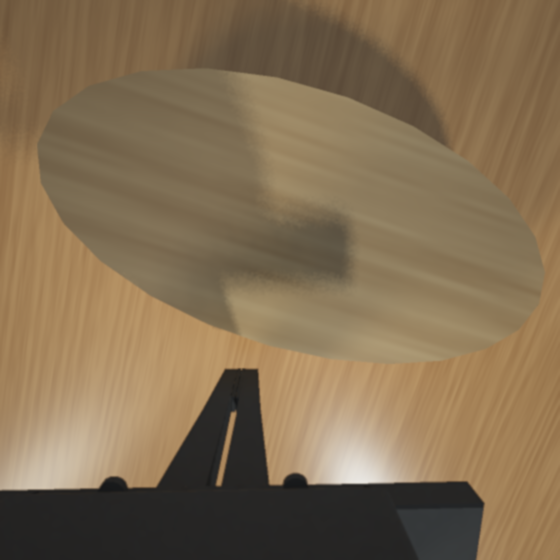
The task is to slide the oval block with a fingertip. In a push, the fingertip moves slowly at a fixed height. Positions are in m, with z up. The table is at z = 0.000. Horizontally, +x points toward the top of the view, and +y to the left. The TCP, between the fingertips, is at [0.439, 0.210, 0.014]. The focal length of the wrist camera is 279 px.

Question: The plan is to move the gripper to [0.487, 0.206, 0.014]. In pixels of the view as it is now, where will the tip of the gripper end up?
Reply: [249, 261]

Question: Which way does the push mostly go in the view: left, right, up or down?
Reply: up

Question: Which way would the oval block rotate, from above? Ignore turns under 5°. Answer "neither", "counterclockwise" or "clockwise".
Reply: clockwise

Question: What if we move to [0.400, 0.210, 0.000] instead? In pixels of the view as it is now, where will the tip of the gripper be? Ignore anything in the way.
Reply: [246, 435]

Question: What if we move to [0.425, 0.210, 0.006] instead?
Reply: [244, 395]

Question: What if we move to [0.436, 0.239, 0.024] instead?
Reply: [164, 395]
